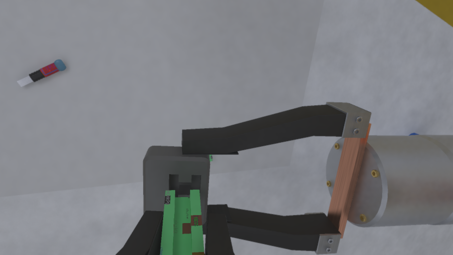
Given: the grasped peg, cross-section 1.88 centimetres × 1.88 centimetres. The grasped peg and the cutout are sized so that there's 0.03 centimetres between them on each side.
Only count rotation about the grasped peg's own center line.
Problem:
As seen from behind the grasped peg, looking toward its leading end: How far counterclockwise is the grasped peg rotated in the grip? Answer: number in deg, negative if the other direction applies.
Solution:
-1
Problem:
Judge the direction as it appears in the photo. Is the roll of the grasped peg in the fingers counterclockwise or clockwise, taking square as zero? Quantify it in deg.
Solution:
1° clockwise
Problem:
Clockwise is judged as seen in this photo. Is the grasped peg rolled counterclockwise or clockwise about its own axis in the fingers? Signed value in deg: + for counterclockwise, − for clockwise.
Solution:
-1
